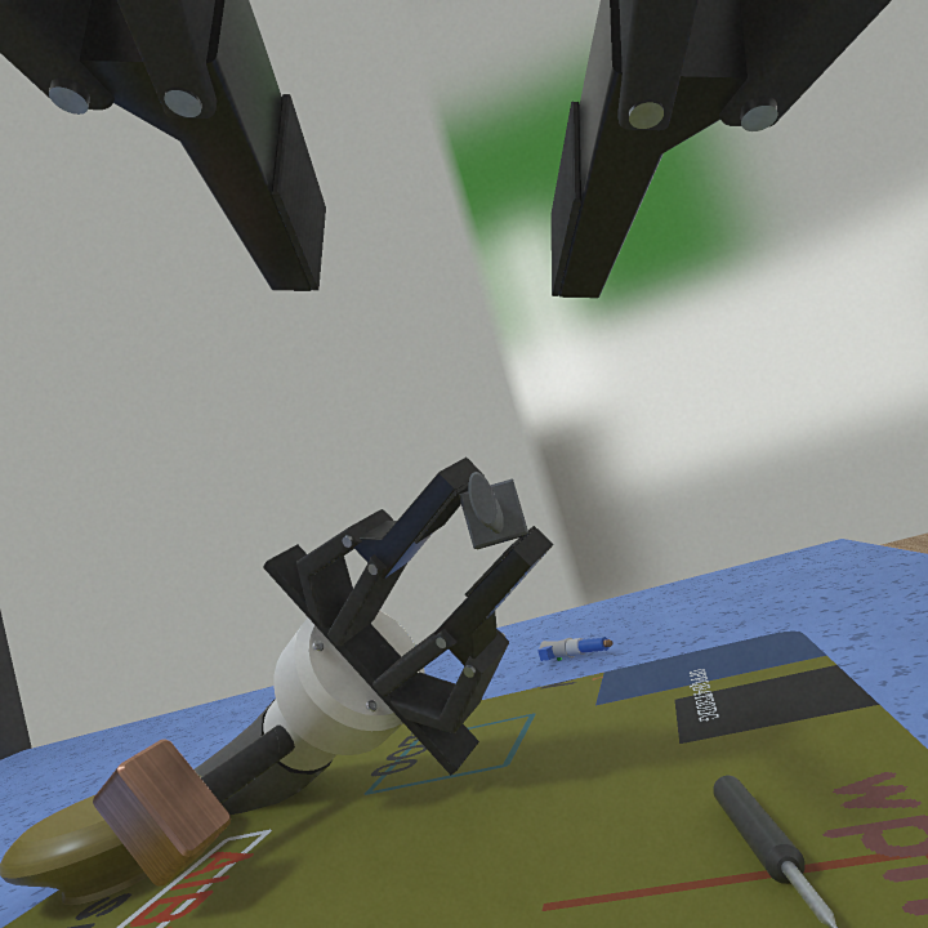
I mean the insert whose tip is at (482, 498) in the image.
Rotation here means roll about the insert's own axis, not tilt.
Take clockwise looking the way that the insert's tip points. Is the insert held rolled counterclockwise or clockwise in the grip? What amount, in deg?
counterclockwise, 29 degrees
